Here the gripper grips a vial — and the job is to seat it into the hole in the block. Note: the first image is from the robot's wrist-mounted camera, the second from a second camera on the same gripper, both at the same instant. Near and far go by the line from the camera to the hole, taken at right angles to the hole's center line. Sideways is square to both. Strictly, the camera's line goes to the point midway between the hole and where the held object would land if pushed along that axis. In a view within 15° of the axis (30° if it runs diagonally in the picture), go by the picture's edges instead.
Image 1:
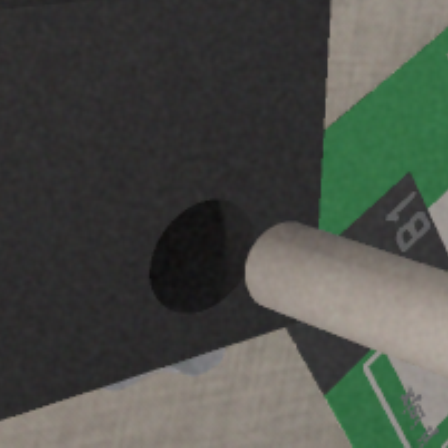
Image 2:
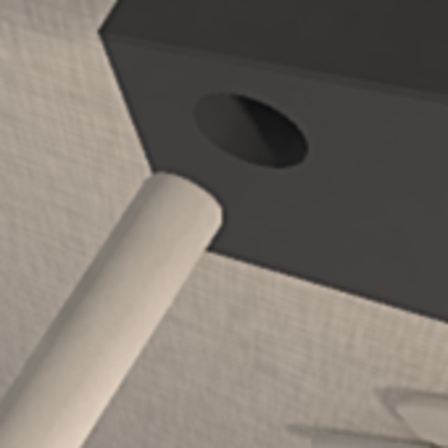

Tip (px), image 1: (276,262)
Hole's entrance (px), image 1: (203,256)
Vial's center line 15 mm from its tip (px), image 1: (361,293)
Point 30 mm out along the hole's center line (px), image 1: (351,342)
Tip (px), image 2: (186,196)
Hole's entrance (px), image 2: (249,131)
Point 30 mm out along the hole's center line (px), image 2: (135,339)
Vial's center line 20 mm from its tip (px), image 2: (98,332)
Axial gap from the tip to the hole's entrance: 10 mm
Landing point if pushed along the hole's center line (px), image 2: (222,132)
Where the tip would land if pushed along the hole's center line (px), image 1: (231,237)
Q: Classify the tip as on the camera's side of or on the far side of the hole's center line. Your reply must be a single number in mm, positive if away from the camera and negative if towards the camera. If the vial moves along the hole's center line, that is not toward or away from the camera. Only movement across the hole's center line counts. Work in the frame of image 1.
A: 2
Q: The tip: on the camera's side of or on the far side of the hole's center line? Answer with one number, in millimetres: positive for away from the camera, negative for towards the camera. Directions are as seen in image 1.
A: 2
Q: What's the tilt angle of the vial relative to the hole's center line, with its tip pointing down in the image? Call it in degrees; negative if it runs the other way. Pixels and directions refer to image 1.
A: 6
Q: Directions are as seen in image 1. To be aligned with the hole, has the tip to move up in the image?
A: No
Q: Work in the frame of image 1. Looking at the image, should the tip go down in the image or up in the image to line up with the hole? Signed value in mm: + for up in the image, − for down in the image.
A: -3
